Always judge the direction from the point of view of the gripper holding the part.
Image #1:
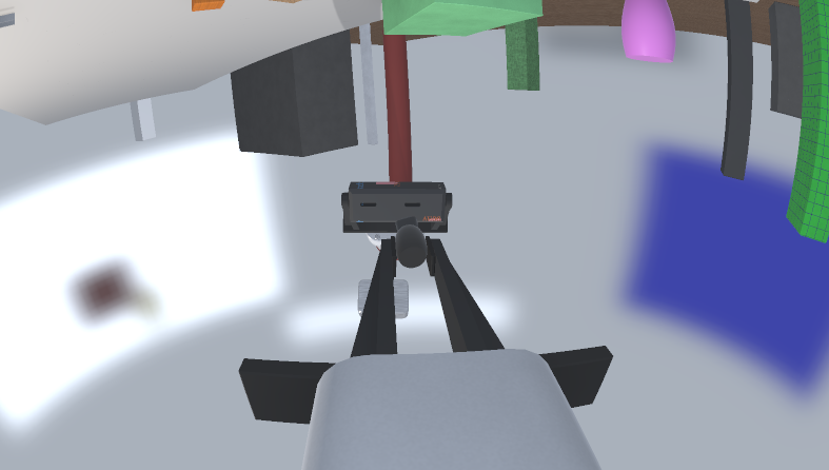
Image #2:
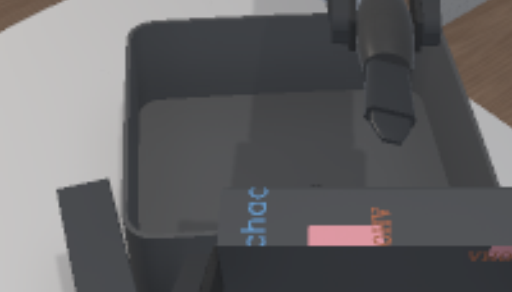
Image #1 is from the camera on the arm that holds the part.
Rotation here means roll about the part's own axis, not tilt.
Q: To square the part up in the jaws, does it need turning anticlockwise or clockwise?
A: clockwise
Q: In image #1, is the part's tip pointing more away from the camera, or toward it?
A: away
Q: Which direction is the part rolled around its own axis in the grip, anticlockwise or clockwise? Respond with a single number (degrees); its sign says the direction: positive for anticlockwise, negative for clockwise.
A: 15.9
